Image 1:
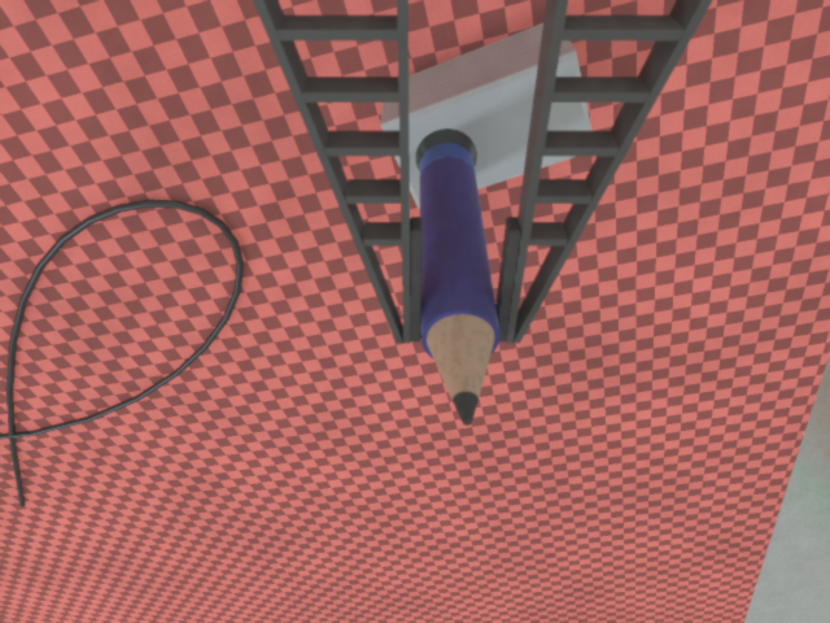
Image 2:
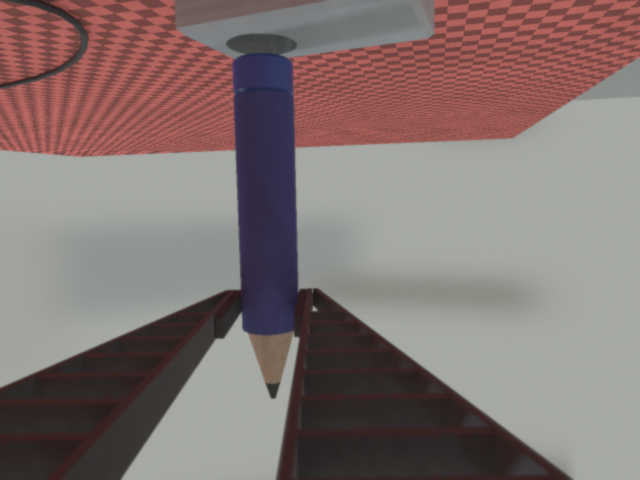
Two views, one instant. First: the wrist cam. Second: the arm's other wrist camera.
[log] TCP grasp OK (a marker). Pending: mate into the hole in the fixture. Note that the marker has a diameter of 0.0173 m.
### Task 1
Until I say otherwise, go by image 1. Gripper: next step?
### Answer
Move the marker 1.0 mm towards the camera. Then guide it straight in.
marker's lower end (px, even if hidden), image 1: (446, 166)
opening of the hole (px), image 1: (446, 157)
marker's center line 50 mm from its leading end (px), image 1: (454, 262)
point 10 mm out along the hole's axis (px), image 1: (447, 173)
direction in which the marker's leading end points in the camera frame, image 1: [0.00, -0.67, 0.74]
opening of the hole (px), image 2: (261, 45)
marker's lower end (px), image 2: (262, 60)
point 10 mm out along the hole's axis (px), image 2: (263, 82)
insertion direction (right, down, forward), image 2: [-0.02, -0.99, -0.11]
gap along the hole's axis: 4.0 mm
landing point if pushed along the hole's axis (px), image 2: (262, 46)
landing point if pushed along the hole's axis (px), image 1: (446, 160)
